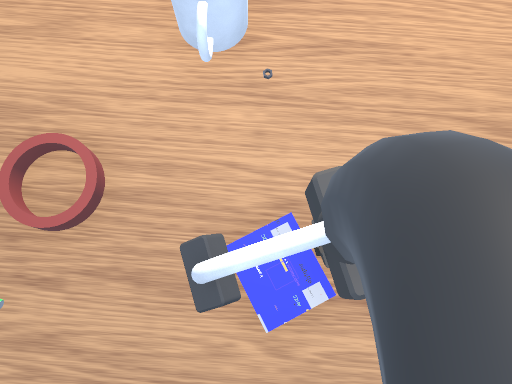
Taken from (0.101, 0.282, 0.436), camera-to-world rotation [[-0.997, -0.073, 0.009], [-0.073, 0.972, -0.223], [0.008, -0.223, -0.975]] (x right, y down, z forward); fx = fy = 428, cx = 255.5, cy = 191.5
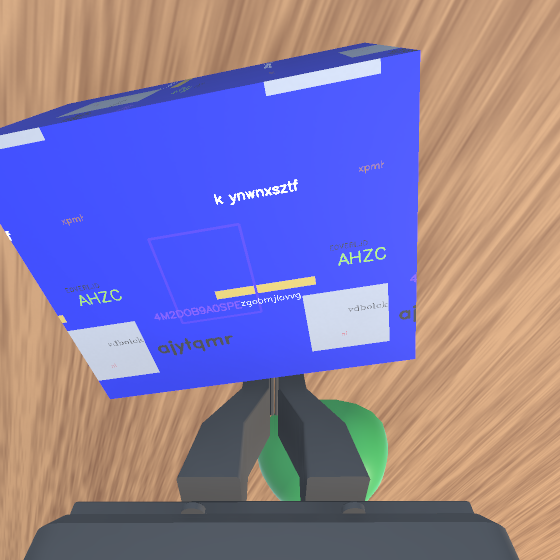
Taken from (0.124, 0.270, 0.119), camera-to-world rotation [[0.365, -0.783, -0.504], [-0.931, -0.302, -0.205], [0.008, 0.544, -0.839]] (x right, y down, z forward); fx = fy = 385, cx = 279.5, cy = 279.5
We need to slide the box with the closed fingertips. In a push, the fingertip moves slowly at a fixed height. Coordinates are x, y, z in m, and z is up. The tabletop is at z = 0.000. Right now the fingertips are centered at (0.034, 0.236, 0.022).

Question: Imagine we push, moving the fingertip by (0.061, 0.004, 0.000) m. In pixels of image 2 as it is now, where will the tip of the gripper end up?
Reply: (341, 201)

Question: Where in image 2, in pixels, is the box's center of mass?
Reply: (233, 225)

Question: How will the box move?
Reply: It slides, and turns counterclockwise by about 30° (seen from above).
